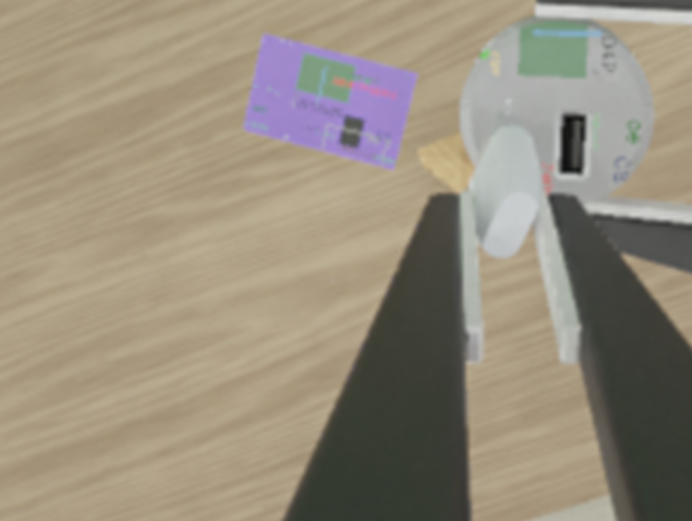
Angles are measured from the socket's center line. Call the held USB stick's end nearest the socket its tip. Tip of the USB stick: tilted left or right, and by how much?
Left by 8°

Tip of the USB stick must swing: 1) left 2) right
2

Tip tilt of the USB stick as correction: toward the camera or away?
As correction, the tip should be tilted 7° away from the camera.

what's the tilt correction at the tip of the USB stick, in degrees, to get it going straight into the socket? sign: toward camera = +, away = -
-7°

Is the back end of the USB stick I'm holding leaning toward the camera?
No.

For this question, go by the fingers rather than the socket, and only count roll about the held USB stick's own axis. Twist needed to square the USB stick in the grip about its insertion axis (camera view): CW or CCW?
CCW

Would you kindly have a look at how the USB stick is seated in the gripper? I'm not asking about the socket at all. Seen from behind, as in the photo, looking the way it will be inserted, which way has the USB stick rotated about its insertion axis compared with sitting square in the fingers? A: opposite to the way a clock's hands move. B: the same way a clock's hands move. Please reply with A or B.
B

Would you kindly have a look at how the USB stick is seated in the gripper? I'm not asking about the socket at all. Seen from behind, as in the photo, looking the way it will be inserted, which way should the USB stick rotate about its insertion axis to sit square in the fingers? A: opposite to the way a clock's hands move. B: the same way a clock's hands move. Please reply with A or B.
A

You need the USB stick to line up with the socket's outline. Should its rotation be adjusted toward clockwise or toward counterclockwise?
It should be adjusted toward counterclockwise.

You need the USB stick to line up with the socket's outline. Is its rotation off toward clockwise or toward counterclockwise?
It's off toward clockwise.

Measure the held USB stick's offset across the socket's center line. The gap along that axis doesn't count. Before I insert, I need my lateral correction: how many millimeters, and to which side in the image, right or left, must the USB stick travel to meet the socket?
15 mm, right

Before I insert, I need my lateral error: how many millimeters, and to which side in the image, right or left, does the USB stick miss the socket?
15 mm, left

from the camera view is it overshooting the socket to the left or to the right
to the left
